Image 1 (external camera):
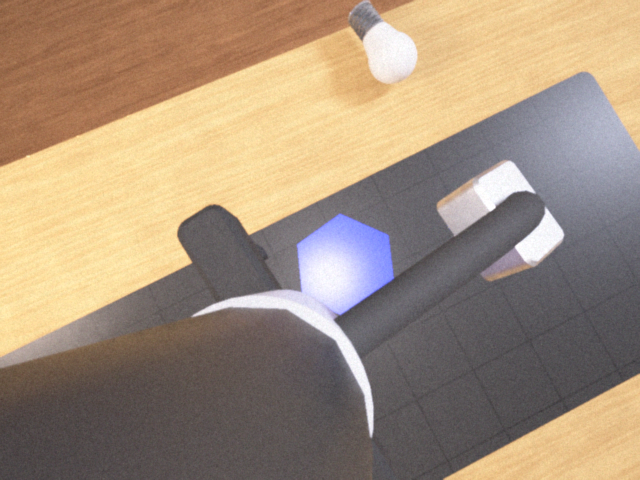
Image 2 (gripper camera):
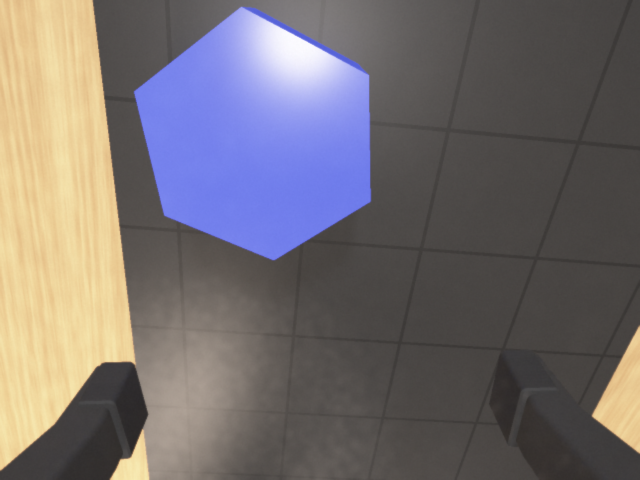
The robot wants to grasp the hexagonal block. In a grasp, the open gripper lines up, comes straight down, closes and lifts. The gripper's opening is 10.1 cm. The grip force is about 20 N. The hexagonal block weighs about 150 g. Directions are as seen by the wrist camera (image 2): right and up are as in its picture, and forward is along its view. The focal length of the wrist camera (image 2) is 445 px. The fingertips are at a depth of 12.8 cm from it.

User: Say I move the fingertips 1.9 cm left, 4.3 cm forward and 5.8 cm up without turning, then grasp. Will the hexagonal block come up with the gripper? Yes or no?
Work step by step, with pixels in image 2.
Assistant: Open fingertips: (138, 199) and (401, 193)
Their height above the table: 2.3 cm
Way in: clear.
The fingers overlap it by 1.3 cm from their tips.
Width at the pads: 7.3 cm
Once gripped, the pads press on it head-on.
Weight: about 150 g
Center of mass: (264, 136), 2.2 cm horizontally from the middle of where it's gripped
The pads can hold that.
Answer: Yes

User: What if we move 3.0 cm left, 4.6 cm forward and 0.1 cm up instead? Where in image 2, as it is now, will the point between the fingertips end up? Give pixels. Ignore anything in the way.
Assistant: (241, 343)

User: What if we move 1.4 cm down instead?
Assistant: (318, 432)
